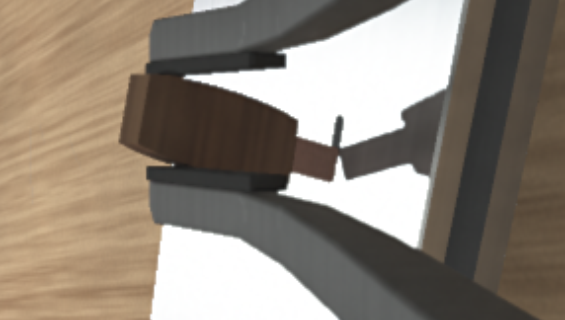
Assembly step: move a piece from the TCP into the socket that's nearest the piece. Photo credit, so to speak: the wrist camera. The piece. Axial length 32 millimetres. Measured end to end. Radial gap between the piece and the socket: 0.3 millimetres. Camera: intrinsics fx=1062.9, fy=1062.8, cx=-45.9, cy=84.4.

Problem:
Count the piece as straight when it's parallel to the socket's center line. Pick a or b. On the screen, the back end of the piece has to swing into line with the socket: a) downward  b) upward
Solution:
a

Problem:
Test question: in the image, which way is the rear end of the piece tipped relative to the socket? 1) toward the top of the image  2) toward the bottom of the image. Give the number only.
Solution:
1

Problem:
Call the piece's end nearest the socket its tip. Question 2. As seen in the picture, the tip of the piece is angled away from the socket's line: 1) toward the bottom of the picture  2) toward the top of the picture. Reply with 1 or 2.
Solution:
1

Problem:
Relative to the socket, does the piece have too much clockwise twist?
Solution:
No.

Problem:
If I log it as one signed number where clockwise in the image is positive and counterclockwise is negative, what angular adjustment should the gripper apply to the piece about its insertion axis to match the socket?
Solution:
15°

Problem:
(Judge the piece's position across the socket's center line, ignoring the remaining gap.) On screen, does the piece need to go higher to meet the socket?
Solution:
Yes

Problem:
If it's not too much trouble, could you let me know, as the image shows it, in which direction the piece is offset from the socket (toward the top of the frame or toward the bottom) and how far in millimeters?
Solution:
Toward the bottom of the frame, 3.7 mm

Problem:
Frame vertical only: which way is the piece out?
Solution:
Toward the bottom

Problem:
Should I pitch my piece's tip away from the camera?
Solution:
No.

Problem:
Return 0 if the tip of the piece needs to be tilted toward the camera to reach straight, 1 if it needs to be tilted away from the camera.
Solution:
0

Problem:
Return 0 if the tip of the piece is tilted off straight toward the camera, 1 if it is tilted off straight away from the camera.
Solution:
1
